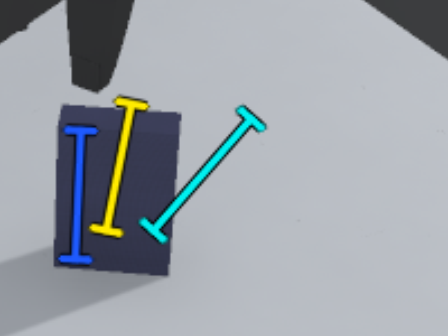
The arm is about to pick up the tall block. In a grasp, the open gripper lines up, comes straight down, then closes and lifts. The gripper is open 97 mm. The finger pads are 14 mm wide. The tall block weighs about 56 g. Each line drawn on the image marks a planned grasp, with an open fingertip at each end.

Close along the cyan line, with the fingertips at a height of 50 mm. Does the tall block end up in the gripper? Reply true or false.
false
